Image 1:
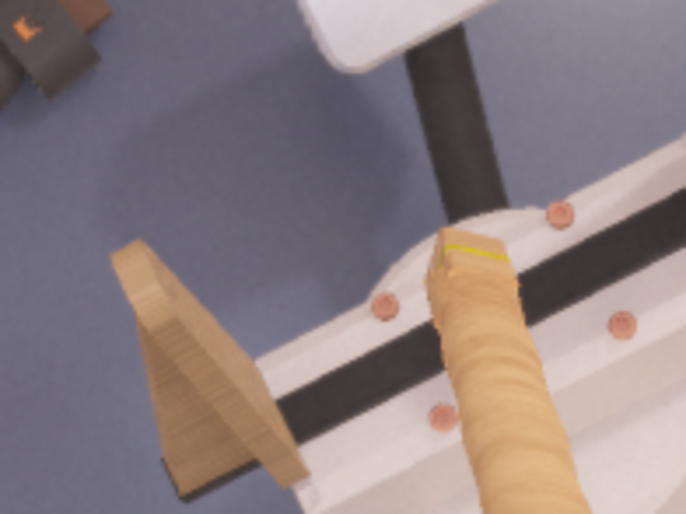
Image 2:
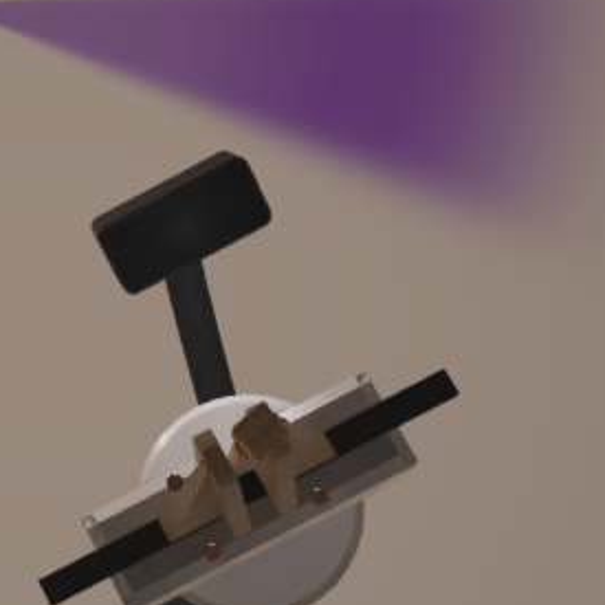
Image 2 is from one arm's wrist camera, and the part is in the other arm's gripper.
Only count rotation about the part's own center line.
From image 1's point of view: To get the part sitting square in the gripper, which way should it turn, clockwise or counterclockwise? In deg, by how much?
14° counterclockwise
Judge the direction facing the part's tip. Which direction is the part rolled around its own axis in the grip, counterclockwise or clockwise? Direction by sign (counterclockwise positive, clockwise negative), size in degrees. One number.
14
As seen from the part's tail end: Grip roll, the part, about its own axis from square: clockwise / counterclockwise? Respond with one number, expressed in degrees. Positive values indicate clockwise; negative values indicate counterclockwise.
14
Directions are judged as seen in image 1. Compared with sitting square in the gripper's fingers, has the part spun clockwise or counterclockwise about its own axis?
clockwise
